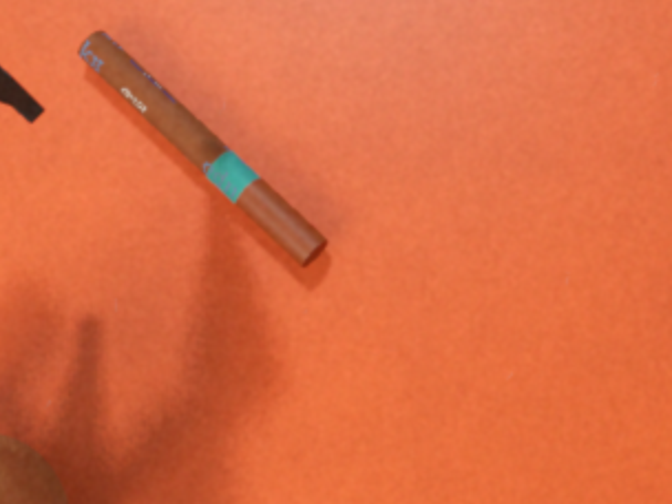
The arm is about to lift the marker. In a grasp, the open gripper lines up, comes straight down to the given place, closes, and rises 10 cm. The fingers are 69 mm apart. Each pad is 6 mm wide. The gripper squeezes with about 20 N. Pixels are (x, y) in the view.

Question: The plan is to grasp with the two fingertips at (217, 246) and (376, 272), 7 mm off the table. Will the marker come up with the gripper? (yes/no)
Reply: no
